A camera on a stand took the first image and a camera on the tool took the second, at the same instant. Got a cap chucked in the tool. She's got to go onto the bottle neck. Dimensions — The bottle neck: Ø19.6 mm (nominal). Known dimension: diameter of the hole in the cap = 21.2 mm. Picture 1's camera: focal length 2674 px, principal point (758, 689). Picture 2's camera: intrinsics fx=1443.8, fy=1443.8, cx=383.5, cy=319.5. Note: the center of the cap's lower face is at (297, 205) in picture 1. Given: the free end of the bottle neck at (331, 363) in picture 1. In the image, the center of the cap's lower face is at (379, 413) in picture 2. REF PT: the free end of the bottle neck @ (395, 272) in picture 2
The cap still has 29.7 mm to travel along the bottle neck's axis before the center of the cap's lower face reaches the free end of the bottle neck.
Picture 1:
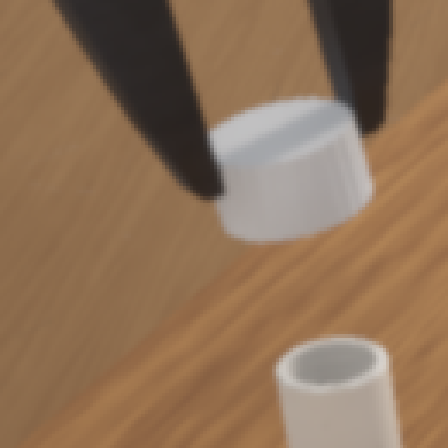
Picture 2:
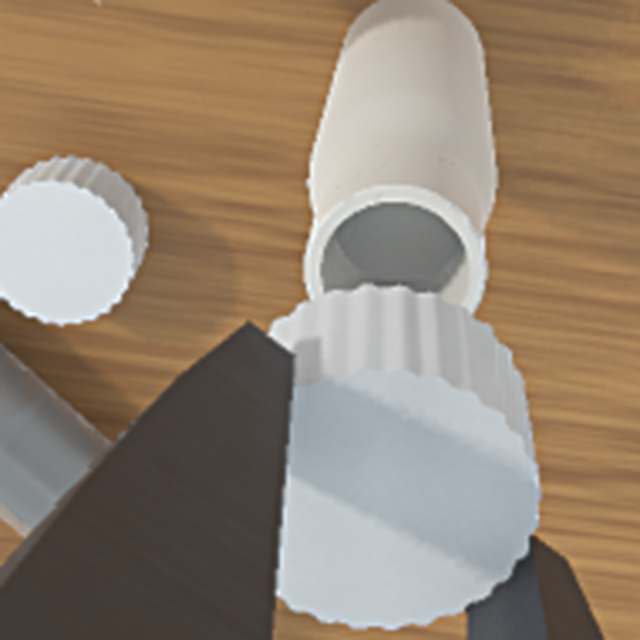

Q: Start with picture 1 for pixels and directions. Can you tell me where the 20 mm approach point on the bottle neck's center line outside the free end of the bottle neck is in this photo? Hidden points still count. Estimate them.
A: (315, 259)
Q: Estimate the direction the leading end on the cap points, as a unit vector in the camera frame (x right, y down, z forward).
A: [0.16, 0.80, 0.58]
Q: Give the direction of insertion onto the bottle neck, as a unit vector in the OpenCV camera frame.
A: [0.05, 0.82, 0.58]
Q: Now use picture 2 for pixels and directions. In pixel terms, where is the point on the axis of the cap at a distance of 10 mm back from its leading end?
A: (379, 479)
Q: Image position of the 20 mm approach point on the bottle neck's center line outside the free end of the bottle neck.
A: (388, 350)
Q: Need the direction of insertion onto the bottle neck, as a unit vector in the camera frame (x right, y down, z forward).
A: [0.04, -0.40, 0.92]
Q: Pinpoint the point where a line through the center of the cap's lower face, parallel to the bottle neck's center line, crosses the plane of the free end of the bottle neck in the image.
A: (390, 288)
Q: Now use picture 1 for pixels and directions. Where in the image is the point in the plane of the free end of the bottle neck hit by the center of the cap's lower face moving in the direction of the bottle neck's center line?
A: (323, 361)
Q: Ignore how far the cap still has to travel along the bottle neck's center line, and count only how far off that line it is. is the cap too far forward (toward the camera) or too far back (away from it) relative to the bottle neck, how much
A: too far back, 1 mm
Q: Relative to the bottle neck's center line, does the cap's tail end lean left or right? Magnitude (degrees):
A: Left, 6°
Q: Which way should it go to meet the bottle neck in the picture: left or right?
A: Right
